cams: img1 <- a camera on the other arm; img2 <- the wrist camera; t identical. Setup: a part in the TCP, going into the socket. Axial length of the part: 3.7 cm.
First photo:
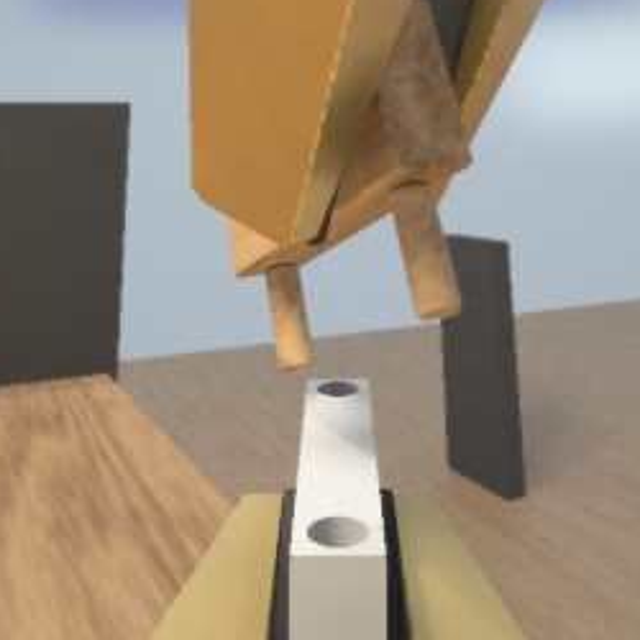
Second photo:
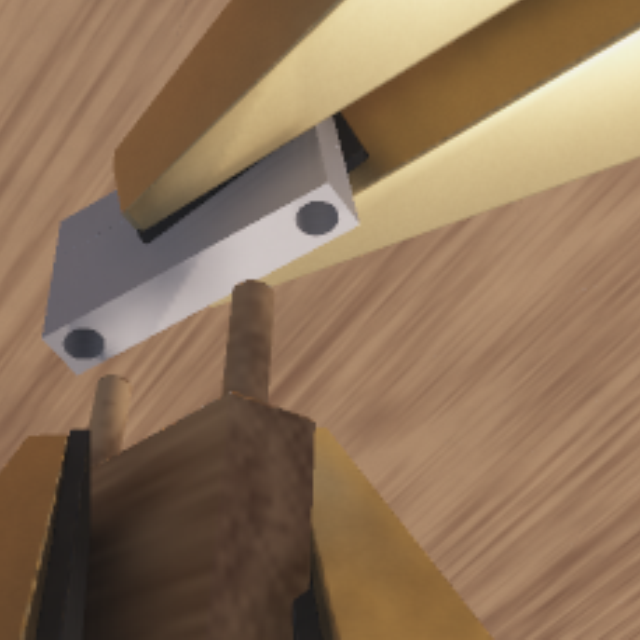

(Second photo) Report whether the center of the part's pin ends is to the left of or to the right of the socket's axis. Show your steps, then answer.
Leading end at [178, 338], socket at [197, 282]
Gap along the axis ≈ 10.8 mm
Pushed straight in, it lands at [178, 275]
Its miss has a component of 19.7 px to the left
Scale that way ≈ 6.88 px/mm
Offset = 19.7 / 6.88 = 2.9 mm
So: Left
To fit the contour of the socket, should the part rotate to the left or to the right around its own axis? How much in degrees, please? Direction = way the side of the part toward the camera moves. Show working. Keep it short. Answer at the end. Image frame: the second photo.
Across its leading end, its midline runs from [161, 332] to [194, 344]
Matched to the socket, that would run from [167, 330] to [188, 346]
So it's rolled about 27° to the left
So: 27° right
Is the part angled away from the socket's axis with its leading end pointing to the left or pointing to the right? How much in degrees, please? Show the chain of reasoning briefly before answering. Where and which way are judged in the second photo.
Leading end at [178, 338]
30 mm back along its center line: [136, 623]
If it were straight, that would be at [178, 581]
The difference has a component of 44.5 px to the left
At about 9.35 px/mm, that's 44.5 / 9.35 = 4.8 mm
Its back end leans asin(4.8 / 30) = 9° that way, so its leading end points to the right
So: 9° right
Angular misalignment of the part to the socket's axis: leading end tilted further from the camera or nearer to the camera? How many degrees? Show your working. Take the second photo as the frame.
If it were straight, the part would be seen about 48° from end-on
It's seen about 69° from end-on
Its back end leans 69 - 48 = 21° further from the camera, so its leading end points nearer to the camera
So: 21° nearer
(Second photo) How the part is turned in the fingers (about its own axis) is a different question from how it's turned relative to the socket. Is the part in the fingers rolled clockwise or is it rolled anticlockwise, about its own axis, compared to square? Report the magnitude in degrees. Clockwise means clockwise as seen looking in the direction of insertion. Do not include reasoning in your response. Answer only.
27° clockwise
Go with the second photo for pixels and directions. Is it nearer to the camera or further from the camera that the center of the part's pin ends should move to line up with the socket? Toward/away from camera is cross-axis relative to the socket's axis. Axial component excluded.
Further
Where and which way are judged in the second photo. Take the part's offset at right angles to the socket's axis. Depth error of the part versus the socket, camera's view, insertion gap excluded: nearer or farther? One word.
nearer
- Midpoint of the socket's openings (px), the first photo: [337, 446]
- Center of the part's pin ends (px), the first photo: [359, 347]
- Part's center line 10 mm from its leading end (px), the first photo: [343, 264]
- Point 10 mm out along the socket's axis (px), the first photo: [337, 357]
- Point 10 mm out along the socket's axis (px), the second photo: [199, 340]
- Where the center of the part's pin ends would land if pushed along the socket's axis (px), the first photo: [359, 441]
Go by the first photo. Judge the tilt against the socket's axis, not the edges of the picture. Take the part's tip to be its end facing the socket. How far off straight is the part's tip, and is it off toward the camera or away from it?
19°, toward the camera
